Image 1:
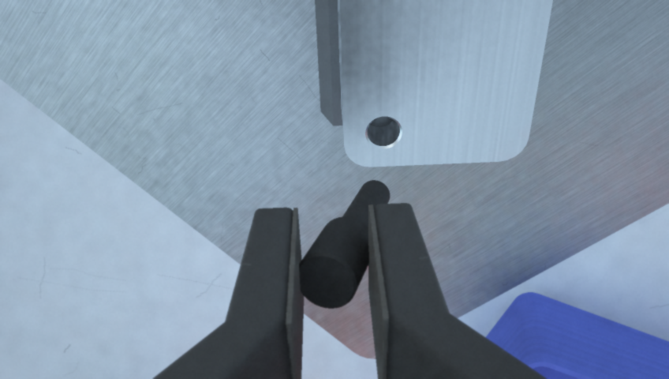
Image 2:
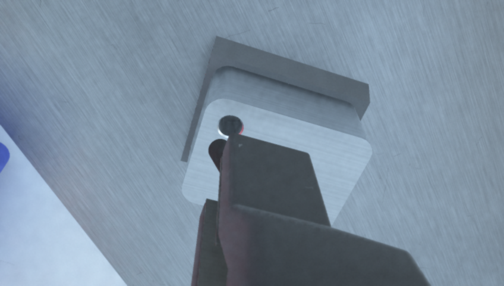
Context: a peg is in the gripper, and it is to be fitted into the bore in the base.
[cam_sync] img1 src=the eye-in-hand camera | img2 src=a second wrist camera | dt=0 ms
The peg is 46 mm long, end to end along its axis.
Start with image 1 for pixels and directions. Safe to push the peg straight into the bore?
Not yet. Swing the peg's back end 14° right and 15° away from the camera, pivoting on its tip. Shift the peg 5.0 mm right and 3.5 mm toward the camera. Then push it straight in.
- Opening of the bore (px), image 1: (383, 132)
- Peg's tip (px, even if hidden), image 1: (375, 193)
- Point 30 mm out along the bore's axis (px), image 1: (395, 190)
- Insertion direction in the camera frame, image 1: [-0.02, -0.56, 0.83]
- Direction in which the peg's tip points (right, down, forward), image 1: [0.27, -0.36, 0.89]
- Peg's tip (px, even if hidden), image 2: (219, 149)
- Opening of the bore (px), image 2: (230, 127)
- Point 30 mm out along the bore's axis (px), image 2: (226, 171)
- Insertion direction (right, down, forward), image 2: [0.00, -0.53, 0.85]
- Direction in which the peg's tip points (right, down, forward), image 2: [-0.29, -0.33, 0.90]
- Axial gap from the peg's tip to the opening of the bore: 24.6 mm
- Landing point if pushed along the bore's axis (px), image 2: (223, 114)
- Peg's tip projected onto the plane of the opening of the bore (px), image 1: (368, 146)
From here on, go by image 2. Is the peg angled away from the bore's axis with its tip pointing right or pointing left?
Left
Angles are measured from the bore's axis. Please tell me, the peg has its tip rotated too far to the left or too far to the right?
Too far to the left.
